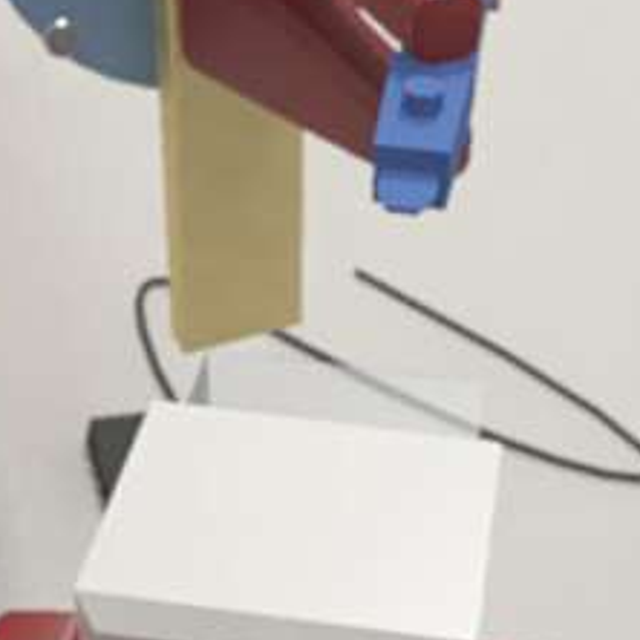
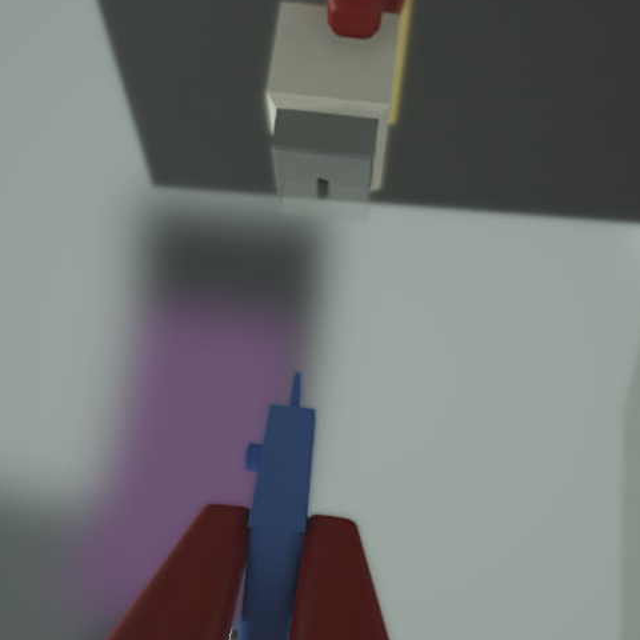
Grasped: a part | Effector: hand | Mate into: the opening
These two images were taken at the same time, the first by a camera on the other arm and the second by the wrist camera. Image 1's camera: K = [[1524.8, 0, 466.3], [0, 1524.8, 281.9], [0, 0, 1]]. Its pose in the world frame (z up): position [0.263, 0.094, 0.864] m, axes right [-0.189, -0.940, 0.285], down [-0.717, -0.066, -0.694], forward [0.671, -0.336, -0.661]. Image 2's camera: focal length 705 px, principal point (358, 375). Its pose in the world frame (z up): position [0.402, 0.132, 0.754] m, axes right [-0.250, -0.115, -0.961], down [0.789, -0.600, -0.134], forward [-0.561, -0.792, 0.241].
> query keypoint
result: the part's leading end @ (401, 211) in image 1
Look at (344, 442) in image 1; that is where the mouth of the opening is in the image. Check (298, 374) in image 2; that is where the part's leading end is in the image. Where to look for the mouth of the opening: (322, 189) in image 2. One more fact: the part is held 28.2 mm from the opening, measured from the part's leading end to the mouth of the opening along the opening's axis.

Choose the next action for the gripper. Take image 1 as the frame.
It's lined up and straight, so push it straight in.
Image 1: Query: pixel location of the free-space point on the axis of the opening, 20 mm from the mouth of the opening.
(387, 268)
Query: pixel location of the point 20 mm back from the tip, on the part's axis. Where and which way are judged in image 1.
(431, 92)
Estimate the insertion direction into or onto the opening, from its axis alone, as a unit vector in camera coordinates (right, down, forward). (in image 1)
[-0.10, 0.58, -0.81]
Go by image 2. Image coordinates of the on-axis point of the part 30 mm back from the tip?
(267, 610)
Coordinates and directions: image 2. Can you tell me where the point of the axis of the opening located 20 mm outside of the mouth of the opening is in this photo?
(306, 317)
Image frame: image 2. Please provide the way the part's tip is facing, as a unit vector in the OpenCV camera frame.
[0.10, -0.95, 0.29]
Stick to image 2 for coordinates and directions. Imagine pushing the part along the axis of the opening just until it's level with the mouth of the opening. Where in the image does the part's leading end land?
(323, 189)
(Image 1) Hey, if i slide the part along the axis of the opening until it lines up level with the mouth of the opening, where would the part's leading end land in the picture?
(343, 442)
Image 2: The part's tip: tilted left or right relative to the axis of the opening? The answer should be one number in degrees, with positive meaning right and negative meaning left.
0
